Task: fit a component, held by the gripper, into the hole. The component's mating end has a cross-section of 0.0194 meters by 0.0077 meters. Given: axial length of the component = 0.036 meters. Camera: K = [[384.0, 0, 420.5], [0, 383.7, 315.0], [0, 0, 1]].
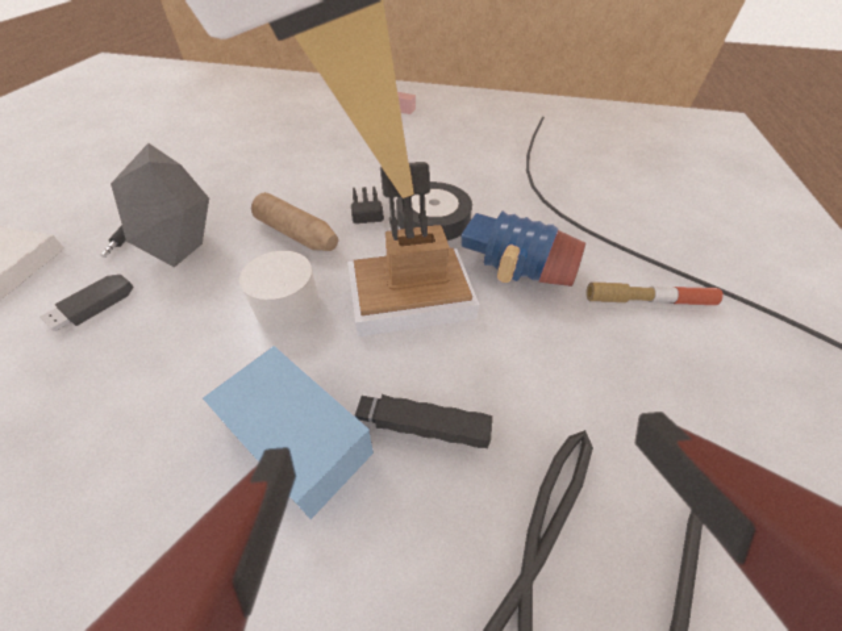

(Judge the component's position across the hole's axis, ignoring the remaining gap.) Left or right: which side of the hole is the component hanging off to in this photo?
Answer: left

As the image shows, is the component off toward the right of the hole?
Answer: No

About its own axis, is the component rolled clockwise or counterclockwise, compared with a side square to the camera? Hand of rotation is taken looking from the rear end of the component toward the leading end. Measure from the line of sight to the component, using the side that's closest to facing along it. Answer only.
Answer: Counterclockwise

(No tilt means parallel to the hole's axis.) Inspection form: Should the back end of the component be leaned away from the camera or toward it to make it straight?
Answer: The back end should be leaned 20° toward the camera.

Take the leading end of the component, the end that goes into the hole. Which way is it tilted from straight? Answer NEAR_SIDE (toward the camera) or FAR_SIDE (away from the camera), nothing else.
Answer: NEAR_SIDE

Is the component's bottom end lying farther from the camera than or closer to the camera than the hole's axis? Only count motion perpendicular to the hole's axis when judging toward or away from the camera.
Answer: Closer

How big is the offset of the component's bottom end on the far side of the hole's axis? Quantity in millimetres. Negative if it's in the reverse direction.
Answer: -5.3

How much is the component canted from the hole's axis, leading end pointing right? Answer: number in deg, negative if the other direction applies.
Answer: +4

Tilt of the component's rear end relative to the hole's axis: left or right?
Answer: Left

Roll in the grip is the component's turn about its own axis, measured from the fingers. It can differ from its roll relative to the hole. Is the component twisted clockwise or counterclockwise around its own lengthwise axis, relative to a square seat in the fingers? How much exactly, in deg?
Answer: 3° clockwise

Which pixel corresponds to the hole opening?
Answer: (416, 239)

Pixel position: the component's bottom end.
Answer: (409, 236)

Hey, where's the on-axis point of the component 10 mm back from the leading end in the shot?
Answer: (408, 217)

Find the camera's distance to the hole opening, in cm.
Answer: 21.3 cm

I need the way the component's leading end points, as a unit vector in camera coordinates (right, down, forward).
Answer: [0.05, 0.87, 0.50]

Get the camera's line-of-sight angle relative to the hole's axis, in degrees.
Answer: 51

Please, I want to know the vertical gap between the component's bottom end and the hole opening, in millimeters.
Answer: 6.3

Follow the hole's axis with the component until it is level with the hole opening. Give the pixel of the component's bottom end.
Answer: (409, 245)
